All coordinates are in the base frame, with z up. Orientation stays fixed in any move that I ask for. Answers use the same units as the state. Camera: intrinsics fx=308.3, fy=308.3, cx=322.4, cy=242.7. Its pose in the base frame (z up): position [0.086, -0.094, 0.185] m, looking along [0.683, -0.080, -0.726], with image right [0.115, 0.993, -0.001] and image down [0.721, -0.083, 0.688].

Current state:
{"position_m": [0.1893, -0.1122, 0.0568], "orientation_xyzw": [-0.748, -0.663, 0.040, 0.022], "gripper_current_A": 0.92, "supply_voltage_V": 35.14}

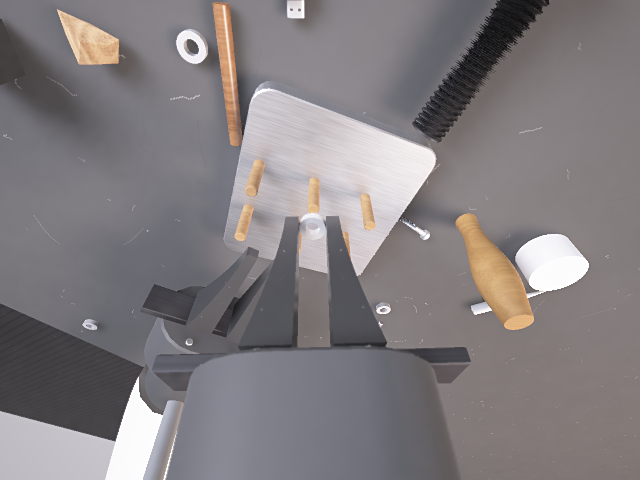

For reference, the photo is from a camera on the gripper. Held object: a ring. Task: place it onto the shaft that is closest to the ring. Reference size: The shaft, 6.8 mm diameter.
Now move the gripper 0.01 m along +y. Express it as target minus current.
[0.0000, 0.0100, 0.0000]
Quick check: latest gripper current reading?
0.92 A
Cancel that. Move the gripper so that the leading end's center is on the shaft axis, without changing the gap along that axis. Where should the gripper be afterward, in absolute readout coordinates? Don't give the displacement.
[0.1882, -0.1121, 0.0568]
